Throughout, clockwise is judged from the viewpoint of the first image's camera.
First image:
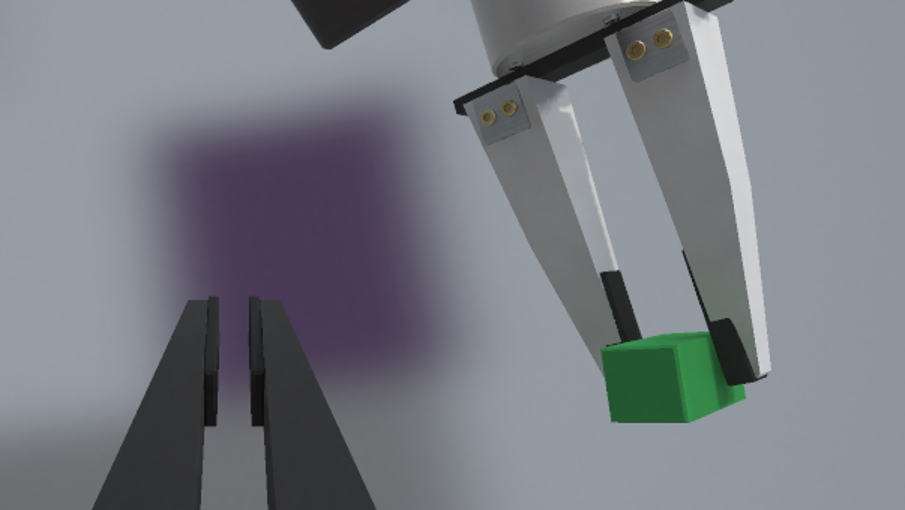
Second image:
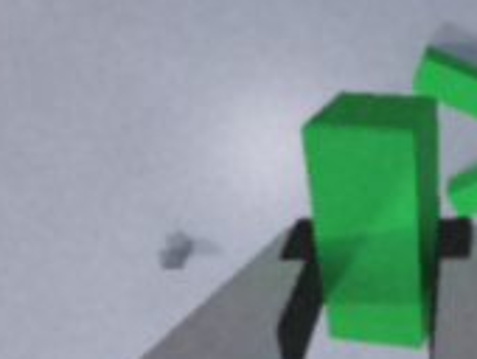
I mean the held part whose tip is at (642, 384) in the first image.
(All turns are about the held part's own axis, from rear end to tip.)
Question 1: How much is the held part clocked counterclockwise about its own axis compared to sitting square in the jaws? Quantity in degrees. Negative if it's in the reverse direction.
-9.4
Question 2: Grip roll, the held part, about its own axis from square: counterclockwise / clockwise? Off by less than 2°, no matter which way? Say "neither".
clockwise
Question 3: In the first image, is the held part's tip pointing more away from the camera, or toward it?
toward
